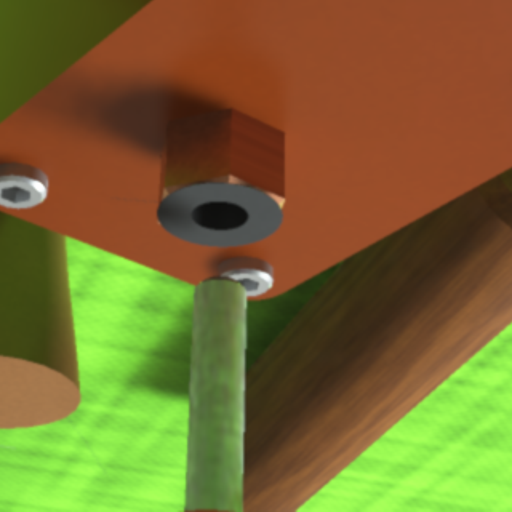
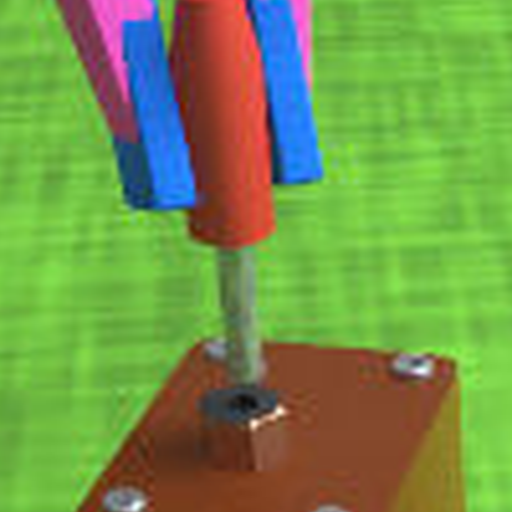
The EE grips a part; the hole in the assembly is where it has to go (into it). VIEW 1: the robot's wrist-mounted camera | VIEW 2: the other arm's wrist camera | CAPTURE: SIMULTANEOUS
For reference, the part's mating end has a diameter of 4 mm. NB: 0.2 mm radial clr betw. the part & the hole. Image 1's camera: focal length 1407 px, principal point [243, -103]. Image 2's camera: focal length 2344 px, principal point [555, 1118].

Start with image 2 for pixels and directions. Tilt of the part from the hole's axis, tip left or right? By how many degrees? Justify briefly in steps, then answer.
Tip at [246, 379]
30 mm back along its center line: [220, 117]
If it were straight, that would be at [216, 113]
The difference has a component of 3.7 px right
At about 9.51 px/mm, that's 3.7 / 9.51 = 0.4 mm
Its back end leans asin(0.4 / 30) = 1° that way, so its tip points left
So: 1° left
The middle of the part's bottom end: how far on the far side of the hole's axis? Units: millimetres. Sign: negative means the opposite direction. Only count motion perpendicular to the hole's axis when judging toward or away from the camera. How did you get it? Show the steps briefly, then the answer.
Image 2: tip at [246, 379], hole at [240, 403]
Image 1: tip at [220, 283], hole at [219, 215]
Let g be the gap along the axis, d the offset away from image 2's camera, and s the offset to the right in image 2
s ≈ 1.0 mm
In image 2 it looks 2.6 mm out along the axis: 0.89 g + 0.45 d = 2.6
In image 1 it looks 5.1 mm out along the axis: 0.87 g - 0.47 d + 0.14 s = 5.1
Solving: g = 4.3 mm, d = -2.7 mm
So: -2.7
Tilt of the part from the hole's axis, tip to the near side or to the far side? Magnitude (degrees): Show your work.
If it were straight, the part would be seen about 64° from end-on
It's seen about 62° from end-on
Its back end leans 64 - 62 = 2° to the near side, so its tip points to the far side
So: 2° to the far side
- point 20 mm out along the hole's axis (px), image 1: [210, 478]
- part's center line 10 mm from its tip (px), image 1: [216, 414]
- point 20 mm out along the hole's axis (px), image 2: [220, 235]
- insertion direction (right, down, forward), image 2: [0.01, 0.72, 0.69]
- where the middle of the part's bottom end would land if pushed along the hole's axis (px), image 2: [250, 413]
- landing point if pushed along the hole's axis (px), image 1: [222, 233]
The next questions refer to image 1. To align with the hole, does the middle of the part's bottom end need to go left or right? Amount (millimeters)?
0.2 mm left
